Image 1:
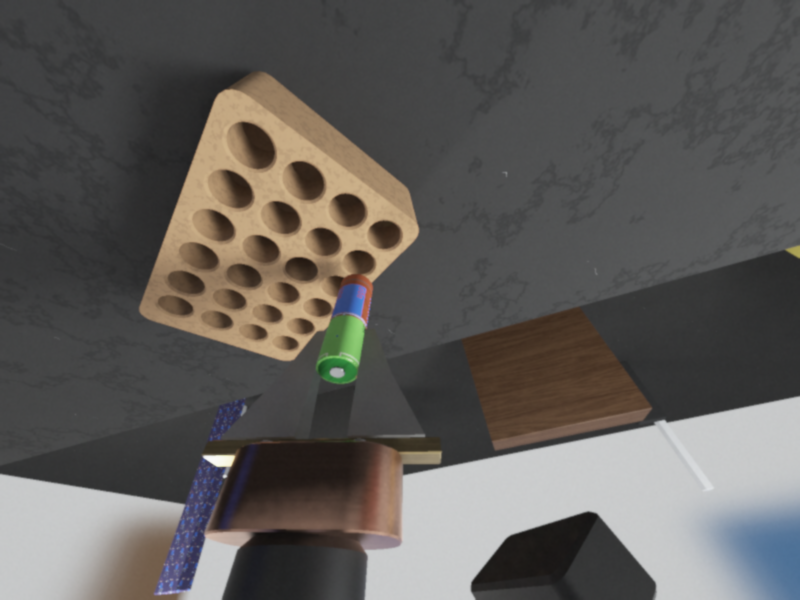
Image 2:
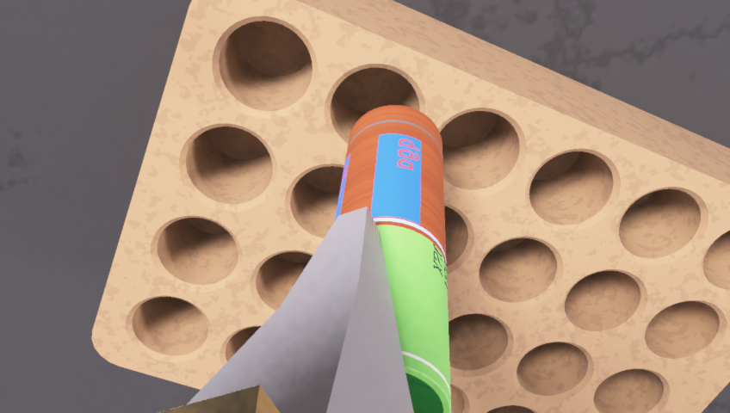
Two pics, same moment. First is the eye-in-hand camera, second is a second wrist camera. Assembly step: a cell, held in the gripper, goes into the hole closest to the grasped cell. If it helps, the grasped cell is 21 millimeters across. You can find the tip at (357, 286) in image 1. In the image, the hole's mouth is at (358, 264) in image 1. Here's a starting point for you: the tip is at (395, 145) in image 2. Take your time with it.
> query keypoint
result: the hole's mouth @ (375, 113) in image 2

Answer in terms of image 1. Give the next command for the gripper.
Swing the cell's back end 7° to the right and 7° away from the viewer, pivoting on its tip. Shift the cell 1.0 mm to the right and 3.7 mm toward the viewer. Then guide it straight in.
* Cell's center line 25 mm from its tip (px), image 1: (351, 310)
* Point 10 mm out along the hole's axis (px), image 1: (358, 273)
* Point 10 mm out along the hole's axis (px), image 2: (376, 128)
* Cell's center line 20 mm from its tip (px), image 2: (391, 199)
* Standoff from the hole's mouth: 19.4 mm
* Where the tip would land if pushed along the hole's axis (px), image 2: (390, 113)
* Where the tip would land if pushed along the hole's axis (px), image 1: (357, 268)
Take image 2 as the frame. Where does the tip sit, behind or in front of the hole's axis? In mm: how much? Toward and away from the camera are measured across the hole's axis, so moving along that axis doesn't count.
Behind, 0.7 mm
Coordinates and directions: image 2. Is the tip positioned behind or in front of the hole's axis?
Behind
